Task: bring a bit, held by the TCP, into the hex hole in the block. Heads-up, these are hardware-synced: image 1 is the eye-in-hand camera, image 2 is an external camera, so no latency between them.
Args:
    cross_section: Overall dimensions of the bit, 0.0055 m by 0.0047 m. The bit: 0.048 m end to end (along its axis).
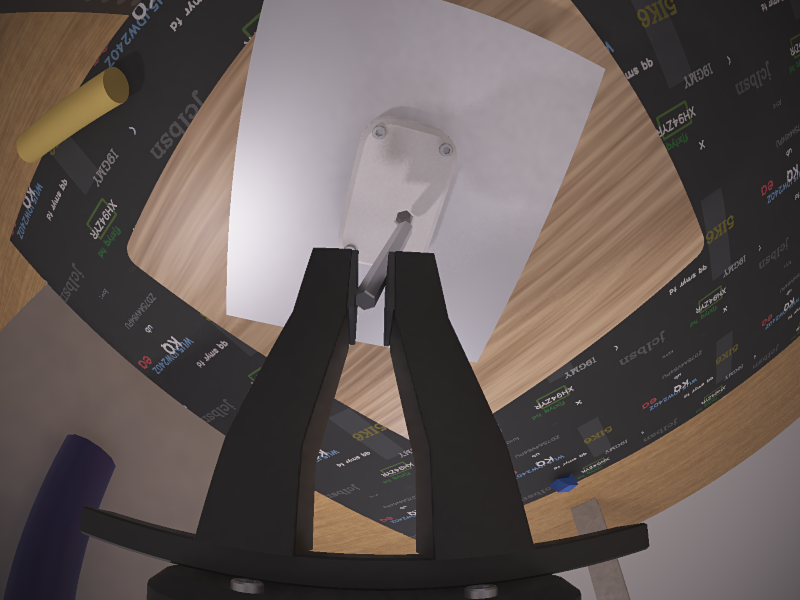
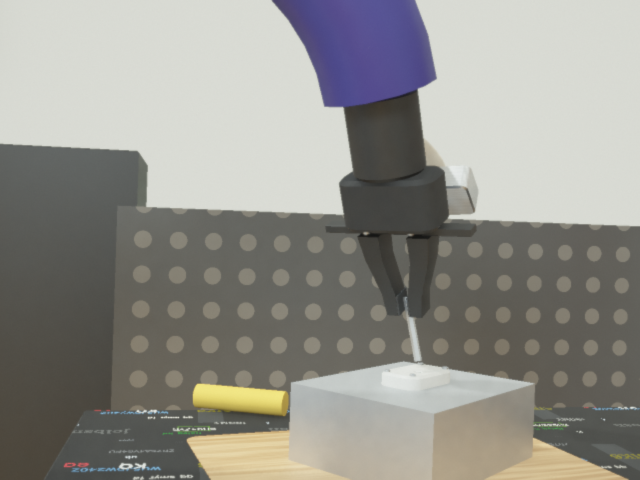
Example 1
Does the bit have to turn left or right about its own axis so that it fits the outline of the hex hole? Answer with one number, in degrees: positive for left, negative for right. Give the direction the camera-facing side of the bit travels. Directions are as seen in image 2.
+11
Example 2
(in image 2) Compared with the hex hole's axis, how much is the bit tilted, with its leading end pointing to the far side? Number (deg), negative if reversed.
-7
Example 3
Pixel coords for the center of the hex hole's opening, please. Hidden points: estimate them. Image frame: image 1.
[404, 218]
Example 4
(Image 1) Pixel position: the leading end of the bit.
[405, 228]
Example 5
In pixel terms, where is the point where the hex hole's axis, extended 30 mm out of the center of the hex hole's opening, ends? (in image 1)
[409, 258]
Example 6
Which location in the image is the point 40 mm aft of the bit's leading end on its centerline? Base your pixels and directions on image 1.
[373, 284]
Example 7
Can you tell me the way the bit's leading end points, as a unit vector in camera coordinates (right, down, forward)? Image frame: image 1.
[0.20, -0.50, 0.84]
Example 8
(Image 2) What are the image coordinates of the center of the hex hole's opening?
[417, 371]
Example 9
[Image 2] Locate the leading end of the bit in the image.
[418, 360]
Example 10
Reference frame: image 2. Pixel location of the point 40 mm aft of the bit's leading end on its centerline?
[408, 307]
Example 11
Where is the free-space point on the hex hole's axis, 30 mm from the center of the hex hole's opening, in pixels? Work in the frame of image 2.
[419, 331]
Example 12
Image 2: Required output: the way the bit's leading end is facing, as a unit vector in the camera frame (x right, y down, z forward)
[0.16, 0.98, -0.15]
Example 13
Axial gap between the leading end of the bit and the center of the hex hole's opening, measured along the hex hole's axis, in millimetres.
8.2 mm
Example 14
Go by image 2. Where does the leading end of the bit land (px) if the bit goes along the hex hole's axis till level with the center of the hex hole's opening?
[417, 371]
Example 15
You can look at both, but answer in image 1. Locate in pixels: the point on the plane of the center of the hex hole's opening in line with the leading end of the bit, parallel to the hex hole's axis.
[404, 219]
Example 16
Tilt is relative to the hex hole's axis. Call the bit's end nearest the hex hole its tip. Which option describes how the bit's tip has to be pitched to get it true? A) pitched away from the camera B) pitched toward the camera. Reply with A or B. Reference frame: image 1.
B
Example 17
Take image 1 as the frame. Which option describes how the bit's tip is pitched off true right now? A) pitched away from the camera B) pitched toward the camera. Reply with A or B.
A
